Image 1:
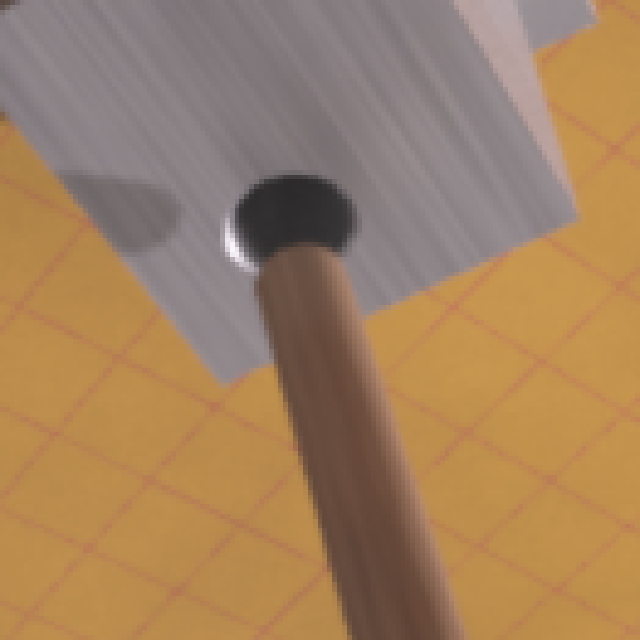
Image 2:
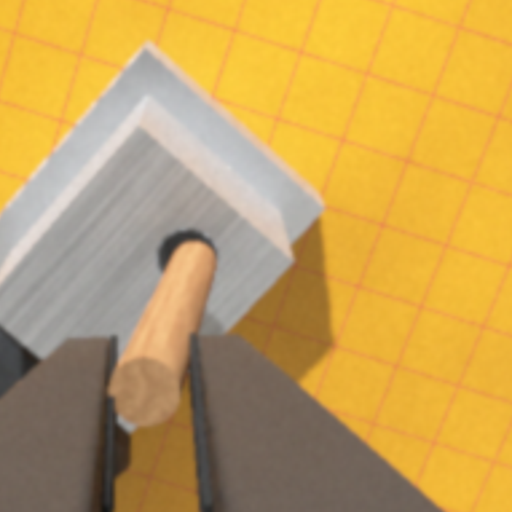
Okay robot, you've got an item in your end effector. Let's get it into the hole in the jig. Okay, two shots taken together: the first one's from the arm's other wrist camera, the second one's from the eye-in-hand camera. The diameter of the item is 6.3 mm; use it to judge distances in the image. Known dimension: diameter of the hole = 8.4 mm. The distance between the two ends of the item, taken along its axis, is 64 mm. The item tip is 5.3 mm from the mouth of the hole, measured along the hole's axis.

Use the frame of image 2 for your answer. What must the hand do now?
Swing the item's back end 4° right and 5° toward the bottom of the picture, pivoting on its tip. Move the item 0.9 mm left. Then push it straight in.

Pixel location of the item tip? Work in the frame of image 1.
(300, 283)

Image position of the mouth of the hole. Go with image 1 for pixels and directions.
(291, 228)

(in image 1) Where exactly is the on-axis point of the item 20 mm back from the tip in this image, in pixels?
(355, 464)

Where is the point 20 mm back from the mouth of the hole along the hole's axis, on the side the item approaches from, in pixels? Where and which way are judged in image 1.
(311, 407)

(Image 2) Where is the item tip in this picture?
(194, 264)

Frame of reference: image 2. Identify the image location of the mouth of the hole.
(187, 259)

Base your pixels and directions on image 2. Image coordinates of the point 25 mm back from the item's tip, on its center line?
(179, 301)

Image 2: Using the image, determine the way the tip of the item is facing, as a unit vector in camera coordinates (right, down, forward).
[0.13, -0.22, 0.97]

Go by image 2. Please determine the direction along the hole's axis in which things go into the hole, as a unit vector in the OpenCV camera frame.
[0.06, -0.30, 0.95]

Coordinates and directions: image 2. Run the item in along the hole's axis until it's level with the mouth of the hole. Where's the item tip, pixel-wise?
(194, 255)

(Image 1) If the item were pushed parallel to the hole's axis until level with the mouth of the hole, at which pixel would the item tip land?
(295, 240)

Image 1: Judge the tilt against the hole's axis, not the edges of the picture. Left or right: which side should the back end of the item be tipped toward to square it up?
Left

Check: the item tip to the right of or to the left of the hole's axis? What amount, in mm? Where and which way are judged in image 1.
right, 0.2 mm
